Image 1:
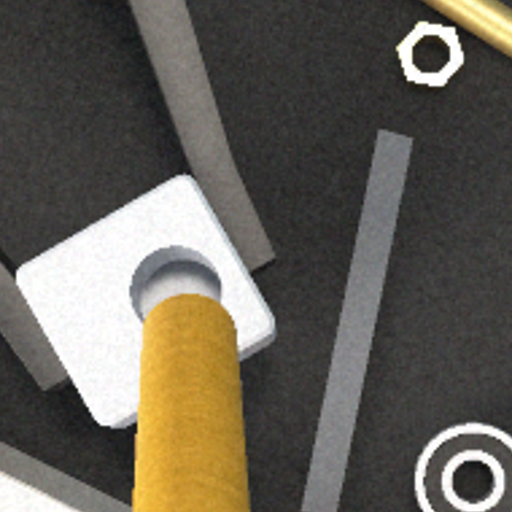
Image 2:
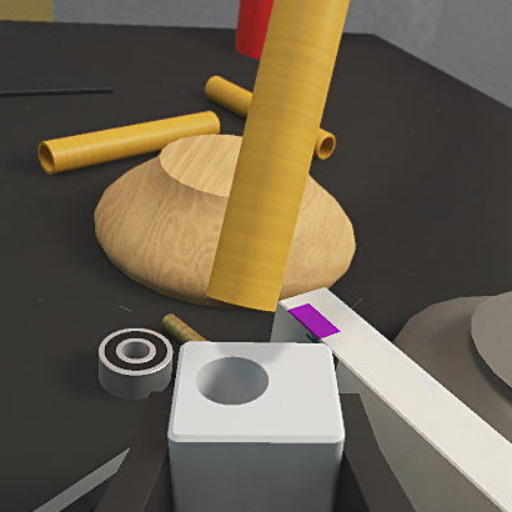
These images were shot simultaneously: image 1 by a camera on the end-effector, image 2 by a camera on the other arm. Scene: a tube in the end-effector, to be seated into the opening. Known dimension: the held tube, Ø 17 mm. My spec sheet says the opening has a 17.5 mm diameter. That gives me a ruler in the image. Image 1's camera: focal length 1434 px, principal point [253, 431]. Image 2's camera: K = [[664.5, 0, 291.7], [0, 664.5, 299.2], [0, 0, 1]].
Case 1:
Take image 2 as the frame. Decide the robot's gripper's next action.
Swing the tube's rear end 12 degrees left and 30 degrees to the near side, pivoting on its tip. Move the tube 1.8 mm left and 10.1 mm to the near side. Then guide it straight in.
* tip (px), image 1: [189, 336]
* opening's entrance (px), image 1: [175, 291]
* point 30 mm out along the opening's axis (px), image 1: [162, 272]
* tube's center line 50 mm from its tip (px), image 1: [191, 493]
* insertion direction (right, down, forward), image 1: [0.02, 0.01, 1.00]
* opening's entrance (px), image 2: [232, 379]
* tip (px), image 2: [240, 302]
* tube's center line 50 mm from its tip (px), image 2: [289, 96]
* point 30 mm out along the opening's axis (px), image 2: [233, 273]
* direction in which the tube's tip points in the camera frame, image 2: [-0.23, 0.97, 0.06]
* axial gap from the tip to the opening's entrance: 15.5 mm
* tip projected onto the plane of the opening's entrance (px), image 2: [240, 353]
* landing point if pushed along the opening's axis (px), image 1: [194, 342]
